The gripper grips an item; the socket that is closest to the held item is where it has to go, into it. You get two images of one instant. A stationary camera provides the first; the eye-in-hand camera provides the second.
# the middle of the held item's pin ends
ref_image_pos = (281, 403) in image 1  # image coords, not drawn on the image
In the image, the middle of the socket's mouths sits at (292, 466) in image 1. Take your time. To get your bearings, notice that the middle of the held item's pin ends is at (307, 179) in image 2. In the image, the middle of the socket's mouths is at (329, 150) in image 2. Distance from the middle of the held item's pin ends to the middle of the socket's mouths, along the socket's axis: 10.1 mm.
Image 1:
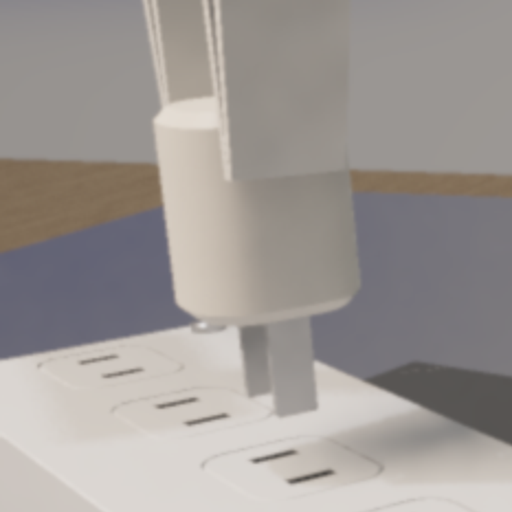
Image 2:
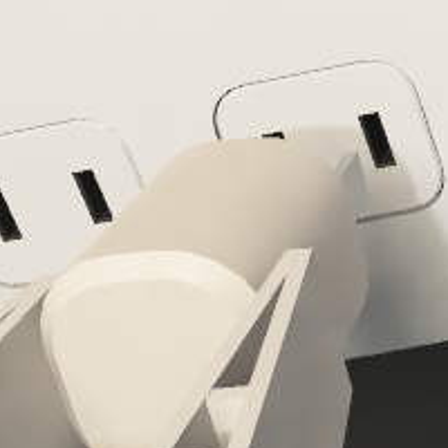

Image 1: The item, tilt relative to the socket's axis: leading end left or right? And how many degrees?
1° right

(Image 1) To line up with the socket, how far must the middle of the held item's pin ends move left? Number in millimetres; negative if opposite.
-0.7

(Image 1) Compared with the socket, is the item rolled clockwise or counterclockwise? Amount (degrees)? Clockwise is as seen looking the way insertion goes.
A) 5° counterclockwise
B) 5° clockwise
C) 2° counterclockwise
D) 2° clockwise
B

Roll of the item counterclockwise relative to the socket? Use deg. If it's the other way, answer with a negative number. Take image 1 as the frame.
-5
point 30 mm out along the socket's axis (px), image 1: (275, 274)
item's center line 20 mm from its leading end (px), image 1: (267, 275)
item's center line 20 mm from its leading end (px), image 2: (252, 255)
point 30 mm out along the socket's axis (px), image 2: (253, 265)
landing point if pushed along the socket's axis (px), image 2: (330, 145)
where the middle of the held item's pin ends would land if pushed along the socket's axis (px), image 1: (287, 467)
